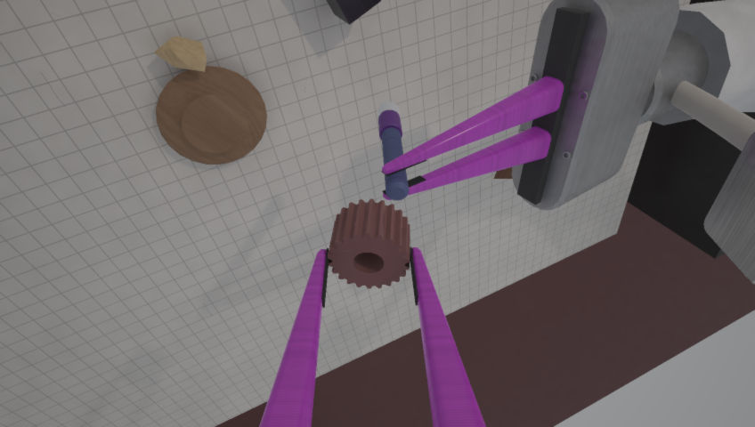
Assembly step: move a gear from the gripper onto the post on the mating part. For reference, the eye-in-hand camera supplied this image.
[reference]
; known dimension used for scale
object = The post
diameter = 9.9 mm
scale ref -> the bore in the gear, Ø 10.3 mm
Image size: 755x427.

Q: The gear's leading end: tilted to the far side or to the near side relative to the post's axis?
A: near side
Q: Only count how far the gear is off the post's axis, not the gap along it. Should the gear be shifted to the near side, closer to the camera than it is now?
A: No
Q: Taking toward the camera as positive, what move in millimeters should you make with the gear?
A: -6 mm
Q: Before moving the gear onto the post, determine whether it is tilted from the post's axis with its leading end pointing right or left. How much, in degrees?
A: 5 degrees right
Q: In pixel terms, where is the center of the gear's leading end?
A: [372, 227]
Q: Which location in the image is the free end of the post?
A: [397, 193]
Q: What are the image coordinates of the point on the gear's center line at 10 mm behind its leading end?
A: [370, 247]
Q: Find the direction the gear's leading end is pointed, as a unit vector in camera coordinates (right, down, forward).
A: [0.06, -0.67, 0.74]
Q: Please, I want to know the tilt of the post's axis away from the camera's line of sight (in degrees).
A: 35
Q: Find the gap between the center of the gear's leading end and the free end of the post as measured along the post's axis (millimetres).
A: 28
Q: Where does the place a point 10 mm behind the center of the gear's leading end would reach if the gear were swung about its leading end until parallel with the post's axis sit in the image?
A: [372, 246]
